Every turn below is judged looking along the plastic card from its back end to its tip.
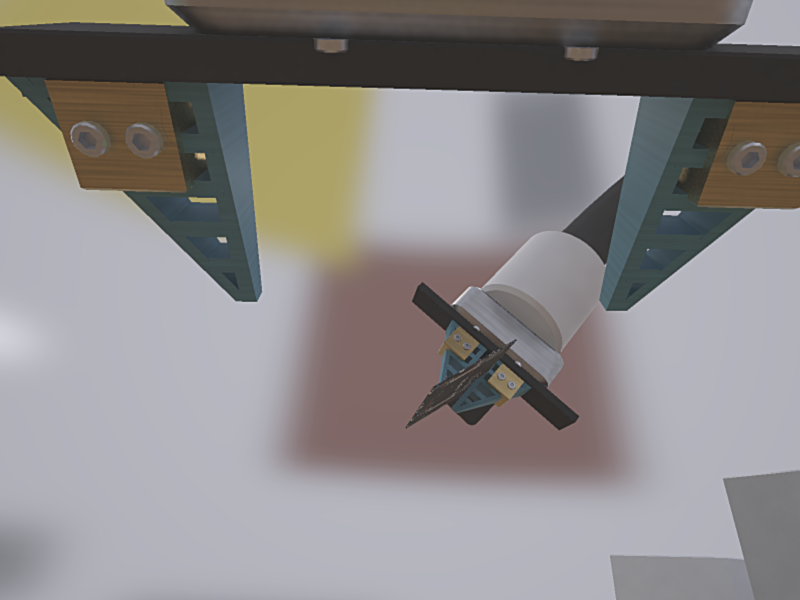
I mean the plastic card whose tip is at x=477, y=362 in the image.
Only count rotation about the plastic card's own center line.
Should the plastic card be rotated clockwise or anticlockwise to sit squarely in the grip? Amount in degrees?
17° clockwise
